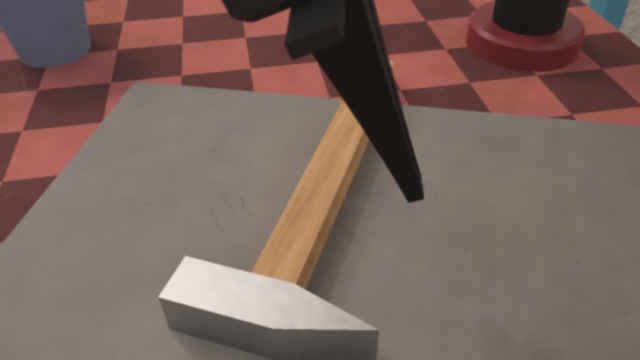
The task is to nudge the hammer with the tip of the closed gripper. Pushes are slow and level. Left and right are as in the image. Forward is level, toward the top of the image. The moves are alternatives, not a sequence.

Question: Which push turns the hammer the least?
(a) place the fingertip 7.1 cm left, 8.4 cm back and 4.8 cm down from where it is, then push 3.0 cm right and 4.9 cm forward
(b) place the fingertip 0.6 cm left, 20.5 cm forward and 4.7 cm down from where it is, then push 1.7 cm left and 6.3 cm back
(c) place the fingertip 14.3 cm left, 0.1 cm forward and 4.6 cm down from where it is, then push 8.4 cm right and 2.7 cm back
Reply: (b)

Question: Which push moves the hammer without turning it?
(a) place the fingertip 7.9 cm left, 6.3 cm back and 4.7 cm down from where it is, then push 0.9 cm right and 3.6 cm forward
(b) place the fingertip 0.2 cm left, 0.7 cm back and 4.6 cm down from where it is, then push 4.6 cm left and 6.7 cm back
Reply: (a)

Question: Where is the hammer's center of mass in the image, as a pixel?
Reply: (267, 287)

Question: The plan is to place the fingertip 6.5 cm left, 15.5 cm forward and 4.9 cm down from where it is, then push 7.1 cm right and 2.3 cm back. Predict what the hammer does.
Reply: It slides, and turns clockwise by about 10° (seen from above).

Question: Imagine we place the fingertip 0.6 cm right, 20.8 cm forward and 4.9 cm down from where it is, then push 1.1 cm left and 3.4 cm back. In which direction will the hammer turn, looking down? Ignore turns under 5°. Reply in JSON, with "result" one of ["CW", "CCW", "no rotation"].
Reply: {"result": "no rotation"}
